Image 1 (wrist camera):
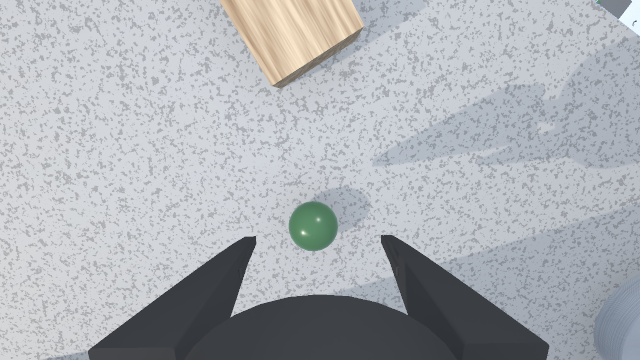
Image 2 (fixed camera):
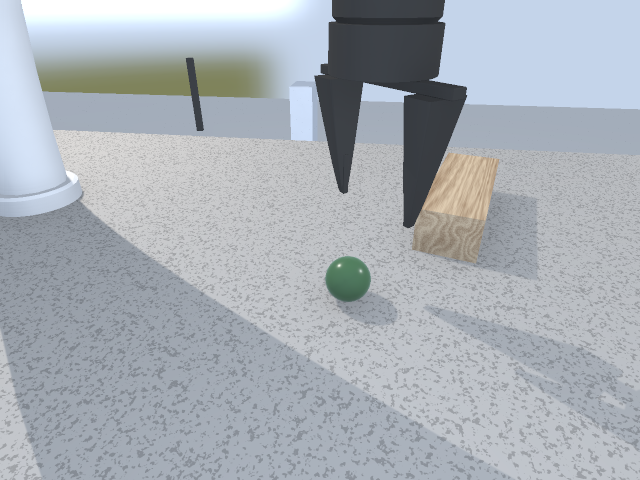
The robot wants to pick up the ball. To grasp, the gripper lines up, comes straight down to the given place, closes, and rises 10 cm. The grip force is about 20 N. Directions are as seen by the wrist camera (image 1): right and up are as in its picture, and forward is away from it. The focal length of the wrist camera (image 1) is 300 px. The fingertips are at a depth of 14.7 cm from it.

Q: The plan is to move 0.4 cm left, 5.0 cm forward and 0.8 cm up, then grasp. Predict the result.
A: It slips out as the fingers close.
